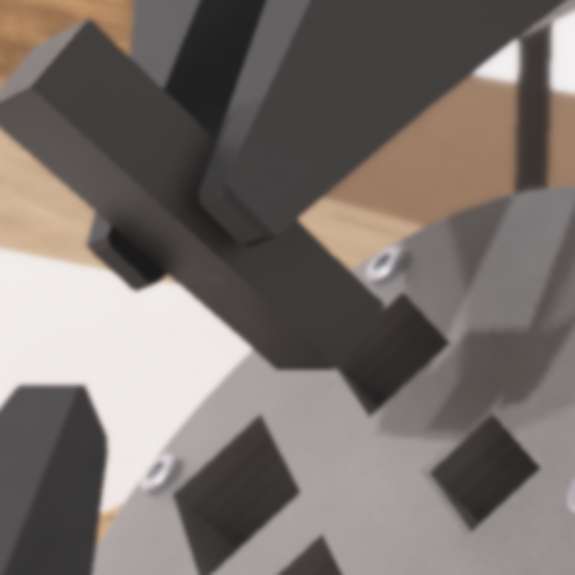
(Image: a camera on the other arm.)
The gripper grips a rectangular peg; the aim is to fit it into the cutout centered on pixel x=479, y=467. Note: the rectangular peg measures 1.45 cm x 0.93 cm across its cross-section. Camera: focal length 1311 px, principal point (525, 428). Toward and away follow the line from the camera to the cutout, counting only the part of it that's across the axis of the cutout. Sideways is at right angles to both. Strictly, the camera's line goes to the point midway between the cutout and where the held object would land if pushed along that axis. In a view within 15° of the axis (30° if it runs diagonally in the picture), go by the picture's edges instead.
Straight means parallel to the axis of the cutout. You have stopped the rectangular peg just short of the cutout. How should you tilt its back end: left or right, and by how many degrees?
Right, 2°

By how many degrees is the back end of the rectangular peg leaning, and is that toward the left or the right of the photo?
2°, toward the left.

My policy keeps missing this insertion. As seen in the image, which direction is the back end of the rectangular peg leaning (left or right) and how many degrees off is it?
Left, 2 degrees

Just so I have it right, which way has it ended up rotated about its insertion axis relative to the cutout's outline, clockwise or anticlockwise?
Anticlockwise

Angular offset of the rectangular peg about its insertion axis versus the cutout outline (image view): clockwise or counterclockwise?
counterclockwise

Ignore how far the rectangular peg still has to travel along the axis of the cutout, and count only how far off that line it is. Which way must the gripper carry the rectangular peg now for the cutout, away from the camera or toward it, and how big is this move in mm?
Toward the camera, 15.1 mm.

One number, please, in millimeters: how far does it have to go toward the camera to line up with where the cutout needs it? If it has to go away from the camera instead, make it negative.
+15.1 mm

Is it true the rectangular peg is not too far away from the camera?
No

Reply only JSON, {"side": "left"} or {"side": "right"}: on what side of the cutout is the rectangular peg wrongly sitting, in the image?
{"side": "left"}

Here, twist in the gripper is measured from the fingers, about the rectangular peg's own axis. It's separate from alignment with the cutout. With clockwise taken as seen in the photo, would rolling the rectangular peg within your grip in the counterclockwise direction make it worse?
No

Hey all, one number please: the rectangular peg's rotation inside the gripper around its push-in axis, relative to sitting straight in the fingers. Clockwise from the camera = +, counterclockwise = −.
15°

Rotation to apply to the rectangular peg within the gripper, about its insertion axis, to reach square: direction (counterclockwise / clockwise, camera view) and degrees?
counterclockwise, 15°
